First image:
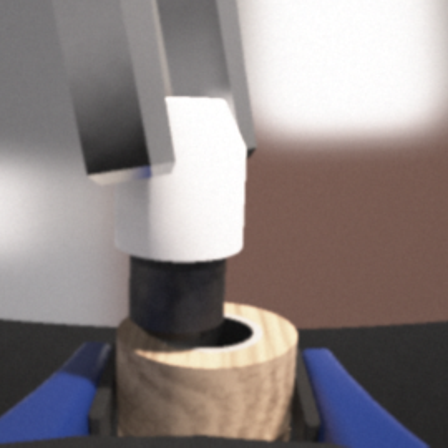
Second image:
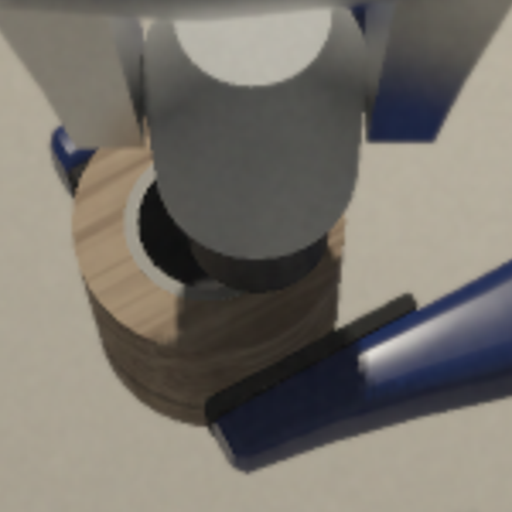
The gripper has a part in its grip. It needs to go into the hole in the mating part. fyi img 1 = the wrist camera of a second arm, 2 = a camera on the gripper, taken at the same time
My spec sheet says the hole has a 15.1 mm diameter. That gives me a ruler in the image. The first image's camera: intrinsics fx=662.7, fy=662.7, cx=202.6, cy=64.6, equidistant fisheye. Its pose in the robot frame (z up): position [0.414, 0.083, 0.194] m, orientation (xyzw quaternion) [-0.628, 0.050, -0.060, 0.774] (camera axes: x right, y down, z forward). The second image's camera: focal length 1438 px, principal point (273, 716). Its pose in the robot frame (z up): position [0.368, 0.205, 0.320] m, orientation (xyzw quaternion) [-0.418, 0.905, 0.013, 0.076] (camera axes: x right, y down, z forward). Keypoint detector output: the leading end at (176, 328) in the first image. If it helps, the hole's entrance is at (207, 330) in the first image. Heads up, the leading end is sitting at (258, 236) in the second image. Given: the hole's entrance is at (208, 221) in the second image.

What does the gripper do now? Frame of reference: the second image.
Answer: Move the part 5 mm to the left and 3 mm away from the viewer. Then slide it straight in.
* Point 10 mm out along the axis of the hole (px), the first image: (208, 273)
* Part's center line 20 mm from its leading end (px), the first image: (179, 205)
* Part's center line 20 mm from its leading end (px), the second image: (255, 127)
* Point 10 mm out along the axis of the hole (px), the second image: (203, 170)
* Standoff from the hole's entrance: 2 mm
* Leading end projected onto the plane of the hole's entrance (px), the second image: (258, 243)
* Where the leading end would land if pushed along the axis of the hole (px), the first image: (176, 337)
